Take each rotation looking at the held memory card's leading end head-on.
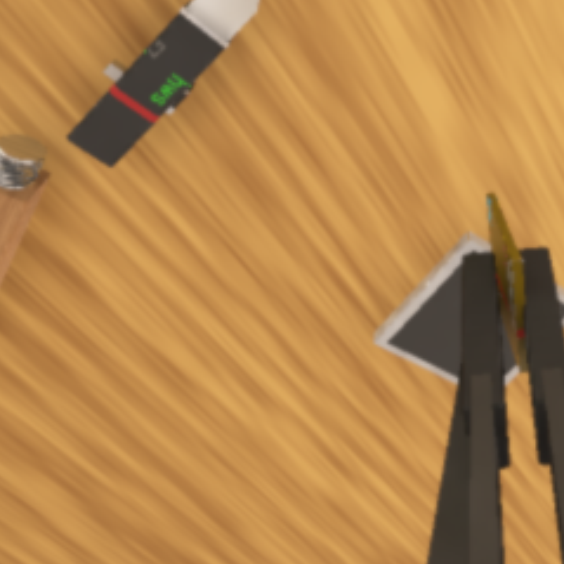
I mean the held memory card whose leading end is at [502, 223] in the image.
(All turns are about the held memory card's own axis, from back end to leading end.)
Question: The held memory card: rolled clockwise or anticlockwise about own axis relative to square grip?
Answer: Anticlockwise
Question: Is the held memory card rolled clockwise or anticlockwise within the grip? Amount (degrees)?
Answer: Anticlockwise, 10.6 degrees
